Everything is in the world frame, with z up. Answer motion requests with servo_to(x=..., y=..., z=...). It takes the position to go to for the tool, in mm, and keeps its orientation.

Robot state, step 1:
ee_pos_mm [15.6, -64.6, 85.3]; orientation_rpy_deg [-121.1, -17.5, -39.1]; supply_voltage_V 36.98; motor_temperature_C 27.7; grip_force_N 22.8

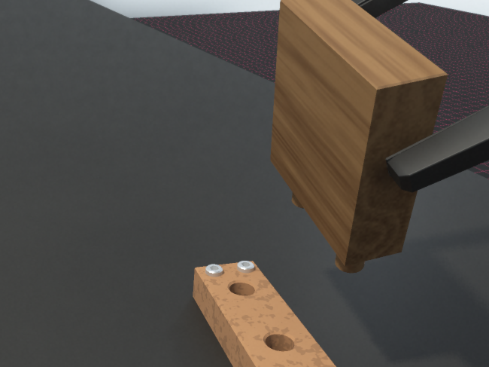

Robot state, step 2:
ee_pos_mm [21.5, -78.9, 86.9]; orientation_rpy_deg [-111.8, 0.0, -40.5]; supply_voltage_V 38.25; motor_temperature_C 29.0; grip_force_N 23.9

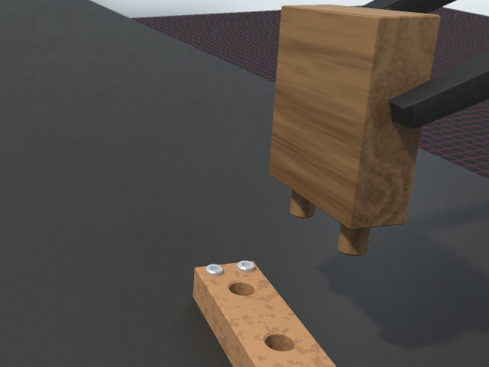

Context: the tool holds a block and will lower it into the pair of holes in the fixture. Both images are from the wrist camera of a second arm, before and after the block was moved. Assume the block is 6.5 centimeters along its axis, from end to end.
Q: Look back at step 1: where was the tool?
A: [15.6, -64.6, 85.3]

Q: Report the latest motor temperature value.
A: 29.0 C

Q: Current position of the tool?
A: [21.5, -78.9, 86.9]
